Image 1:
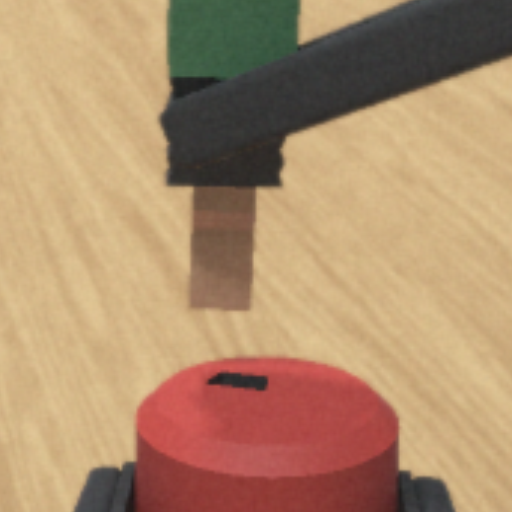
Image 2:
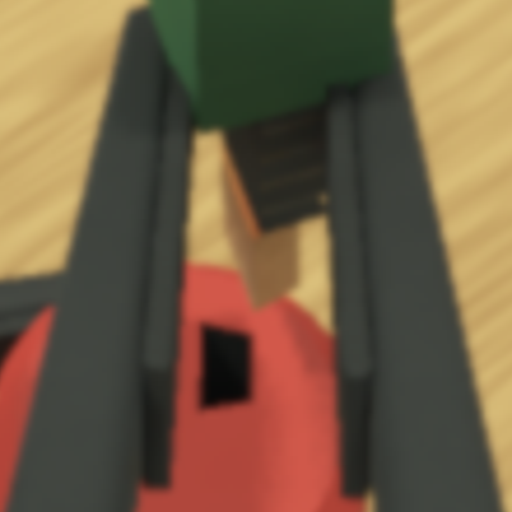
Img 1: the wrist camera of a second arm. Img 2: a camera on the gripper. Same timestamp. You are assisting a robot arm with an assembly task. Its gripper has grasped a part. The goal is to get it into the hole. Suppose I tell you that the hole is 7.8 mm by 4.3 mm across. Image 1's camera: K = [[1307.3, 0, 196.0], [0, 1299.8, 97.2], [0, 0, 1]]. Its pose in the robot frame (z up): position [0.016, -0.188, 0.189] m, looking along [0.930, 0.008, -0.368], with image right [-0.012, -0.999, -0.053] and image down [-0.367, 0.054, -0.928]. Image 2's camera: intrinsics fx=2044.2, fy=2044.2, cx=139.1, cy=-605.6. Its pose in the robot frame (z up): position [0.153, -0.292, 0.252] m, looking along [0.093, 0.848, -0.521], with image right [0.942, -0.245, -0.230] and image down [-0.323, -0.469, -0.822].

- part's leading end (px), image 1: (218, 304)
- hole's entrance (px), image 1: (239, 380)
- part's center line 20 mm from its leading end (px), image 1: (225, 145)
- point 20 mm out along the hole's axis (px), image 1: (241, 220)
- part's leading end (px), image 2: (262, 265)
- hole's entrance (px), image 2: (226, 366)
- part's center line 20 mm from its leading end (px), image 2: (261, 110)
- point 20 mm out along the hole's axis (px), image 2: (225, 211)
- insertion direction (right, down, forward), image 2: [0.03, 0.84, 0.54]
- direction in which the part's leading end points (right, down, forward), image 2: [0.04, 0.82, 0.57]
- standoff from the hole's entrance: 8.3 mm
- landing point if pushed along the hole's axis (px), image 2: (262, 327)
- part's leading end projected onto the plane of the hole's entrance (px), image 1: (218, 368)

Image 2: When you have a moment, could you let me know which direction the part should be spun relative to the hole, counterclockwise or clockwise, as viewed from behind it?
Clockwise

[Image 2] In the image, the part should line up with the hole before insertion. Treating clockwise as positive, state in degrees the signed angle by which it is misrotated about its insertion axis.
-20°

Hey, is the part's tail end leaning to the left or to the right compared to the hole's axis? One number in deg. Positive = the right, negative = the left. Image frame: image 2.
-1

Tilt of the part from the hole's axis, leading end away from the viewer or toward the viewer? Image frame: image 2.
away

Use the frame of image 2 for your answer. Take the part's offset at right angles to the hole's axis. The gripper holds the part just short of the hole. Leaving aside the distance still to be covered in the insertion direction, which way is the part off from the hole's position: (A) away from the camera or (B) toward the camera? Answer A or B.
A

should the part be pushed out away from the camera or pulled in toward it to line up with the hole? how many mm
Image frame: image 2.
pulled in toward the camera, 3.5 mm

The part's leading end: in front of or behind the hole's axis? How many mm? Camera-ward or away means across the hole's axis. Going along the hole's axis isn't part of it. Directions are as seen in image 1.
3.7 mm behind

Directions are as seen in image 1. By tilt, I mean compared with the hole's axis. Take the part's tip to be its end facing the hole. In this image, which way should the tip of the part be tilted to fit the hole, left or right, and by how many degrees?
Right, 2 degrees

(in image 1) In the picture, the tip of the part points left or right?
left
